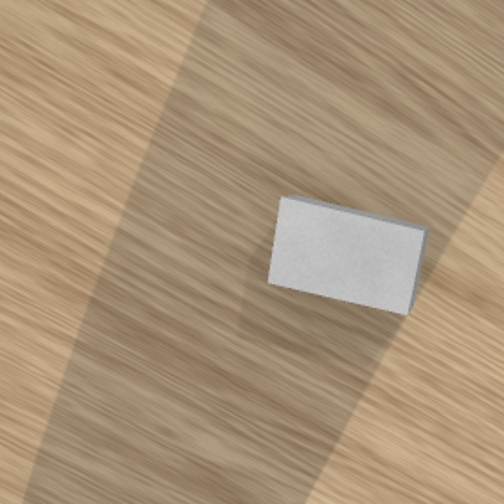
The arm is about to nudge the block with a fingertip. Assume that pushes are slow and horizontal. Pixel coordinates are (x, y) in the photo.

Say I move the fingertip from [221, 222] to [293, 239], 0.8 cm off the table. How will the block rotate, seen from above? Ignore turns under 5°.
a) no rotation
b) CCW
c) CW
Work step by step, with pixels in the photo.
In the photo, it goes mostly right.
The center of mass is at [350, 254].
The push's line passes through the center of mass.
Pushing right, through the center of mass, slides it with almost no turn.
Answer: a
